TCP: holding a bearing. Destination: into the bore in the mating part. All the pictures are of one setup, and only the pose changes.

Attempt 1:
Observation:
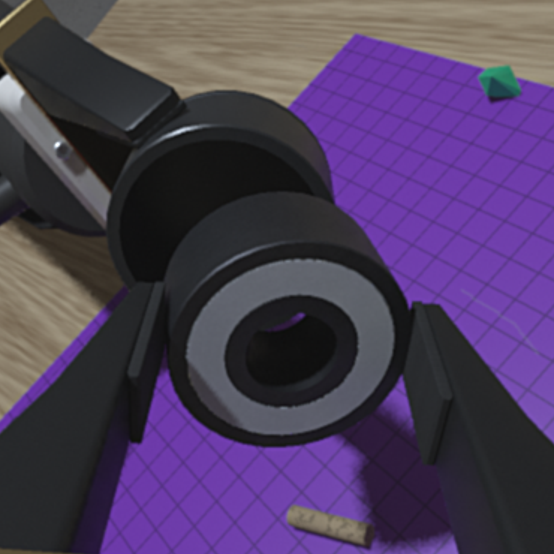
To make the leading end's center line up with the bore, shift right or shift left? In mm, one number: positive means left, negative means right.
11.0
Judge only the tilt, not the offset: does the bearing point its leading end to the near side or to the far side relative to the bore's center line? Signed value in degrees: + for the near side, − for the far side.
-1

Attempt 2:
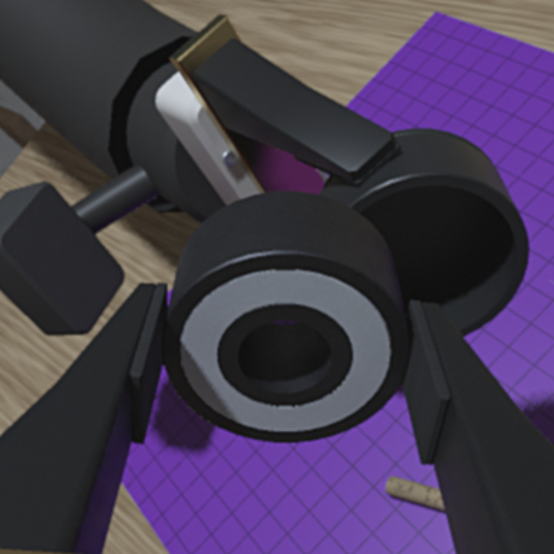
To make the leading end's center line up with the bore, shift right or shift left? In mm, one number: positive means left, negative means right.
-28.4
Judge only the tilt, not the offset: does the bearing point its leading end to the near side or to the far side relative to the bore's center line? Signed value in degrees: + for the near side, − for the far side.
0

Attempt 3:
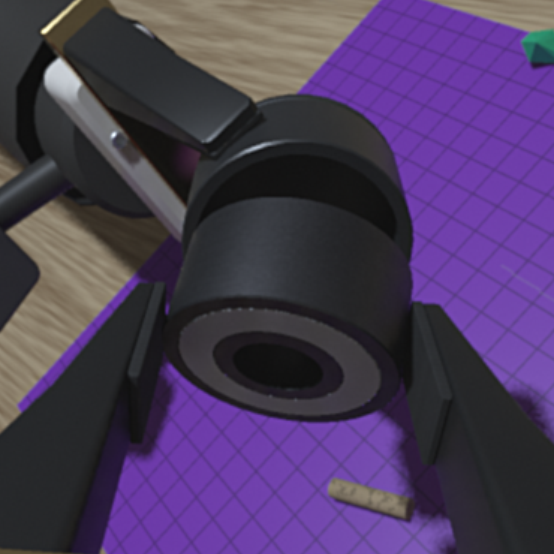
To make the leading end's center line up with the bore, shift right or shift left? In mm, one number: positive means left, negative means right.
0.3
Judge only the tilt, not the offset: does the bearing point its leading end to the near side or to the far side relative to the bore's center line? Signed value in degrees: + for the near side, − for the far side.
20

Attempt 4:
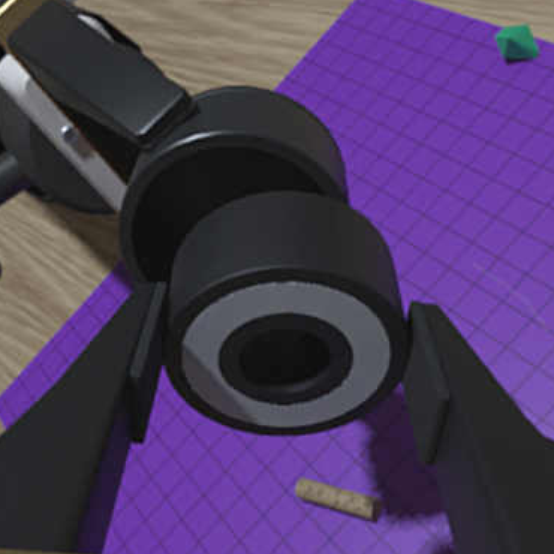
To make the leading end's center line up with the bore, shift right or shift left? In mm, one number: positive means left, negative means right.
9.8
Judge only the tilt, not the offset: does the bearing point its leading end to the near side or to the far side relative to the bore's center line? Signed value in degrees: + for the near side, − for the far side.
6

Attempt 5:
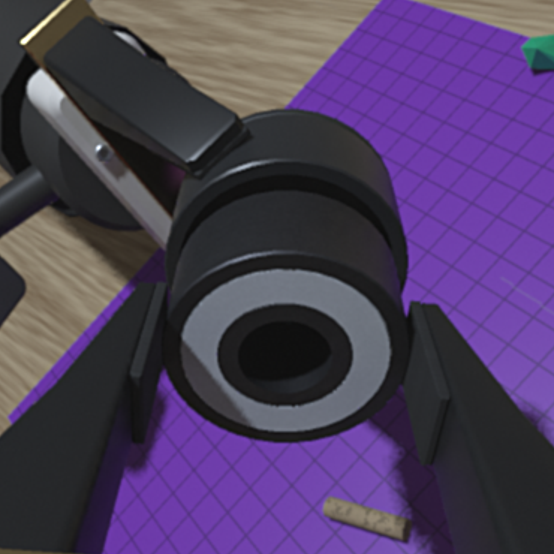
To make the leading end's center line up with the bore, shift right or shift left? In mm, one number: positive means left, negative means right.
0.0
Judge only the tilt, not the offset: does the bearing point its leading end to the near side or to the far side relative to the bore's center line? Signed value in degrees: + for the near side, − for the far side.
0

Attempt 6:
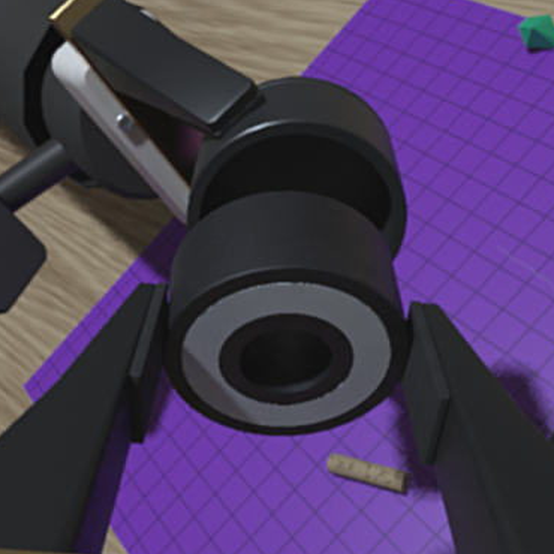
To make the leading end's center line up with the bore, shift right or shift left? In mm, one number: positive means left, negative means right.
-2.8
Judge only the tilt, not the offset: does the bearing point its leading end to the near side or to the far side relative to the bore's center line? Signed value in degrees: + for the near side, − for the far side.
6

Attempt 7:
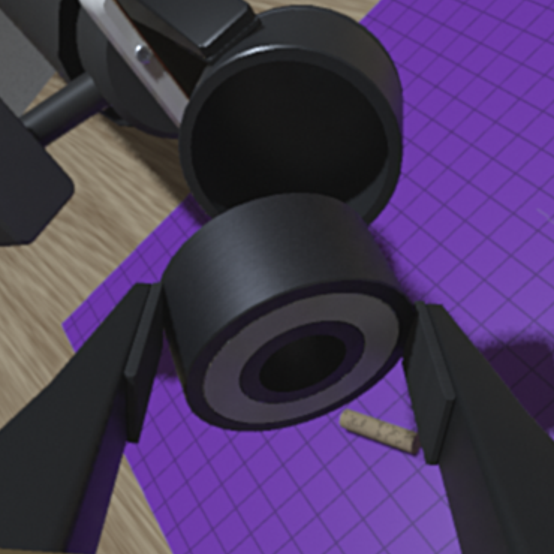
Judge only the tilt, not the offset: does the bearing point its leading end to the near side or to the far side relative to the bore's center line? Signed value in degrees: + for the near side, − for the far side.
6
